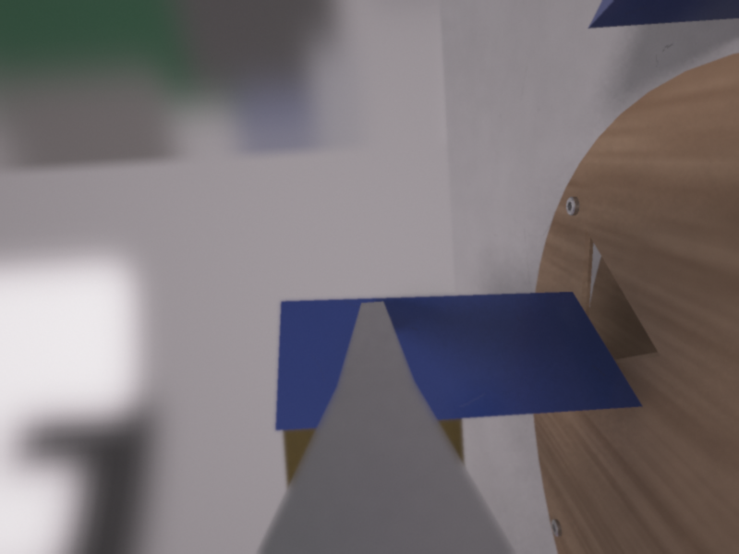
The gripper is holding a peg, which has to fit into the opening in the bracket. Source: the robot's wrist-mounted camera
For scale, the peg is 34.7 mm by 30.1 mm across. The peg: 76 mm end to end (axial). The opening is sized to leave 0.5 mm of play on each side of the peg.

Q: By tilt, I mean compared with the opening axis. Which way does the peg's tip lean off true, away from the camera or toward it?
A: Away

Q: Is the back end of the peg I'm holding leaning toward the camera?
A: Yes.

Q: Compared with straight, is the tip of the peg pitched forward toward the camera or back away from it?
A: The tip is pitched back away from the camera.

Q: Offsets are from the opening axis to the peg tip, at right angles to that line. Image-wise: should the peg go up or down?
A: Up

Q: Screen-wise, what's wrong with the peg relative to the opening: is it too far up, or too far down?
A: It's too far down on the screen.

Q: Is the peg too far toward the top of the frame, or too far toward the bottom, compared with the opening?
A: Too far toward the bottom

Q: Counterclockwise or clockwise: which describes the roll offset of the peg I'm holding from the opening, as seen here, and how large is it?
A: Counterclockwise, 2°.

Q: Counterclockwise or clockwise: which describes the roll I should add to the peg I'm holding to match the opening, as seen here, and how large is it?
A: Clockwise, 2°.

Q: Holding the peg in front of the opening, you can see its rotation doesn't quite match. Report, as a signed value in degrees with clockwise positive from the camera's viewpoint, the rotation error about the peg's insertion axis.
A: -2 degrees

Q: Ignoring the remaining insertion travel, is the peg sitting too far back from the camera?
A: Yes.

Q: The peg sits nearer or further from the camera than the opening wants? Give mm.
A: Further, 6.3 mm.
